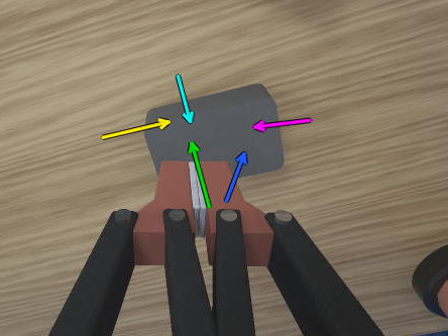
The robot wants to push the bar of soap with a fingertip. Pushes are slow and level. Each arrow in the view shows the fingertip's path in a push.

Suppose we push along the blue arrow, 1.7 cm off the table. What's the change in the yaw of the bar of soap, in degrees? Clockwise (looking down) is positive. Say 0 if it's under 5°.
-17
